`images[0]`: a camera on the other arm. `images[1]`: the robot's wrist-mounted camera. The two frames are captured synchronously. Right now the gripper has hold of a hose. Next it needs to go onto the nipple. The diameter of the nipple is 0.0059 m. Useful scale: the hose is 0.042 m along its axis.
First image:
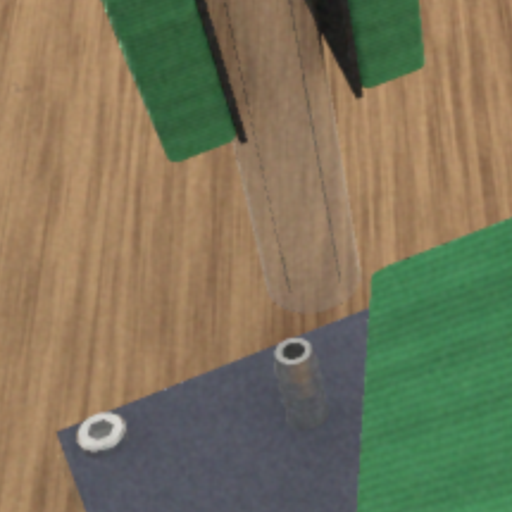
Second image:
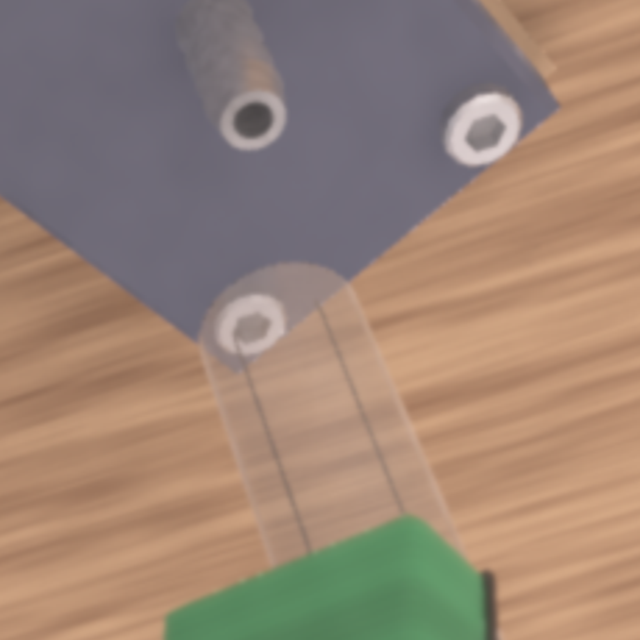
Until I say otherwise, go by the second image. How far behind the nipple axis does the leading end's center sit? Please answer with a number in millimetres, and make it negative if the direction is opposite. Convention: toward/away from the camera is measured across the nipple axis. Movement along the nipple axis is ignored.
5
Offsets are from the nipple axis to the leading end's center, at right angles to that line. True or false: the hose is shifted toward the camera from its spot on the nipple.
False
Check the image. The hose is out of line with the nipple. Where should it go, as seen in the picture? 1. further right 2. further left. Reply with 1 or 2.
1
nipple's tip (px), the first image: (293, 350)
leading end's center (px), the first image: (314, 281)
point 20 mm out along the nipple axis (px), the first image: (266, 233)
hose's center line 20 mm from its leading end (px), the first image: (287, 146)
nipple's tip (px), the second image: (253, 120)
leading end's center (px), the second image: (279, 327)
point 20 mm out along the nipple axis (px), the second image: (328, 303)
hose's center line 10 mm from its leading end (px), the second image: (317, 429)
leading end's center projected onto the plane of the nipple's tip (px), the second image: (228, 193)
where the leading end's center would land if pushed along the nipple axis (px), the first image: (331, 367)
